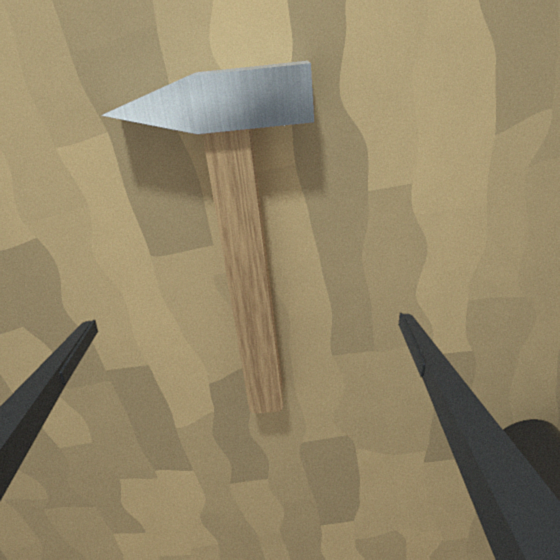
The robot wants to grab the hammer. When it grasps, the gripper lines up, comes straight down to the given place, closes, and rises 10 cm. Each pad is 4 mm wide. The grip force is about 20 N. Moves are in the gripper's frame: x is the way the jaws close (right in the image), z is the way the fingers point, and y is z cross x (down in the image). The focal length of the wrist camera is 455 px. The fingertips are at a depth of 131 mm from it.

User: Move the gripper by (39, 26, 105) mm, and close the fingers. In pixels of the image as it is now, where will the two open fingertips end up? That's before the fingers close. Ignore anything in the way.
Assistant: (252, 252) and (420, 248)

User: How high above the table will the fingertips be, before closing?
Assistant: 5 mm

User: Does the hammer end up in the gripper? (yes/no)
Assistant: no
